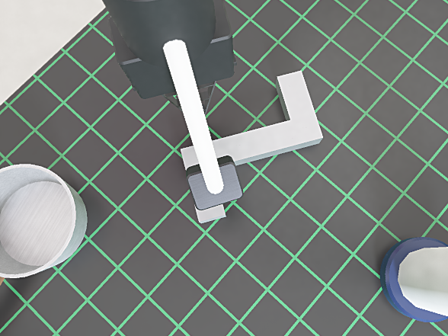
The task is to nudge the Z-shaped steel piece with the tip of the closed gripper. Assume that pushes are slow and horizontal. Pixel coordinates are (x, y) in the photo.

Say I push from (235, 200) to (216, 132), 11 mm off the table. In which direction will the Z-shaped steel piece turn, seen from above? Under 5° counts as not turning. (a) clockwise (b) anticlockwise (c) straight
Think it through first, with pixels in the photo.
In the photo, it goes mostly up.
The center of mass is at (251, 146).
The push's line passes left of the center of mass.
Pushing up, left of the center of mass, turns it clockwise.
Answer: a
